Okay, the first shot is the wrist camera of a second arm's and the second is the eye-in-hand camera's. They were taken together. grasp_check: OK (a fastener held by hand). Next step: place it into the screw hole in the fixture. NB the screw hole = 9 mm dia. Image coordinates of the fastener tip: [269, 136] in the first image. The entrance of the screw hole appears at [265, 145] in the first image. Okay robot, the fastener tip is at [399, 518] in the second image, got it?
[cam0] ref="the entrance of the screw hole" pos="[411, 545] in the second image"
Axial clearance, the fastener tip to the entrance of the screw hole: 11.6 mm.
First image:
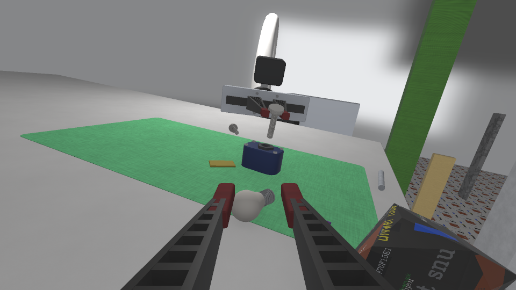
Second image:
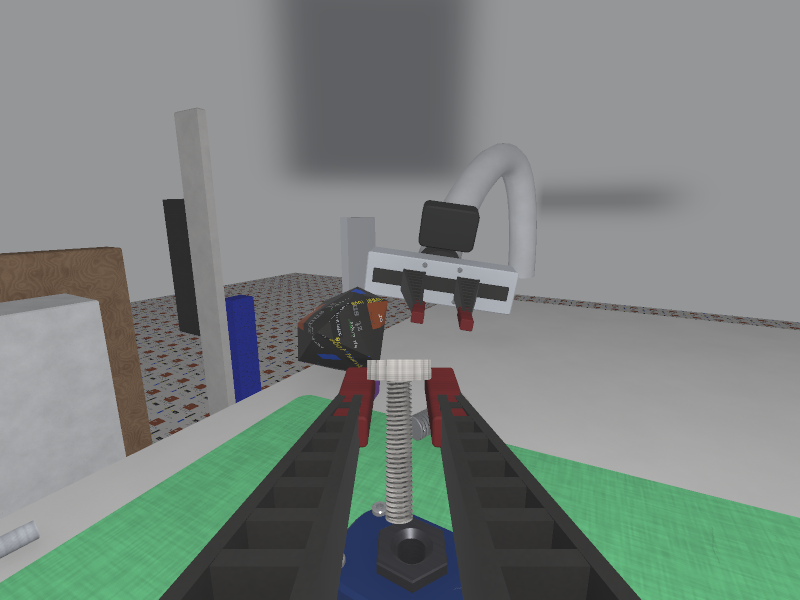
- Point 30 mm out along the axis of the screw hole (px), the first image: [269, 123]
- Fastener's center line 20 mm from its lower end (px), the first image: [272, 124]
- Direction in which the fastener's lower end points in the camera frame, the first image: [-0.15, 0.78, 0.61]
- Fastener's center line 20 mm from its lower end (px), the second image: [399, 444]
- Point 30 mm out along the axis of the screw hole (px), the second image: [412, 455]
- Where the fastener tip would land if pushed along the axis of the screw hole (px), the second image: [399, 552]
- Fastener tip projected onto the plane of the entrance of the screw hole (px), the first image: [268, 145]
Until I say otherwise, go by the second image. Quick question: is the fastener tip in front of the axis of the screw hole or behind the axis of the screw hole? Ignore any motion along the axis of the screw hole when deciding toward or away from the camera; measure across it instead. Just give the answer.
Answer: In front
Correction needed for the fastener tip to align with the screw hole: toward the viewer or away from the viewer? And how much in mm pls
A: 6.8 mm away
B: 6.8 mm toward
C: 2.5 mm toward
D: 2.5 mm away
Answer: D
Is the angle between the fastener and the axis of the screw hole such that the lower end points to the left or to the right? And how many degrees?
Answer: 0°
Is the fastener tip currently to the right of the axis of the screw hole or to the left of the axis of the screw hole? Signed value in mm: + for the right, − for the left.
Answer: -3.6
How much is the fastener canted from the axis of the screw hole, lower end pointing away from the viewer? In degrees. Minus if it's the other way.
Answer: -22
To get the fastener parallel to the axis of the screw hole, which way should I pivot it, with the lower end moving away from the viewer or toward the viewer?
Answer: Away
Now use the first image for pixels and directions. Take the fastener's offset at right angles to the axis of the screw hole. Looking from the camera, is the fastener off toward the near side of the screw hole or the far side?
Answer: Far side
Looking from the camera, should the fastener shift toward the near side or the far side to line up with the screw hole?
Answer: Near side
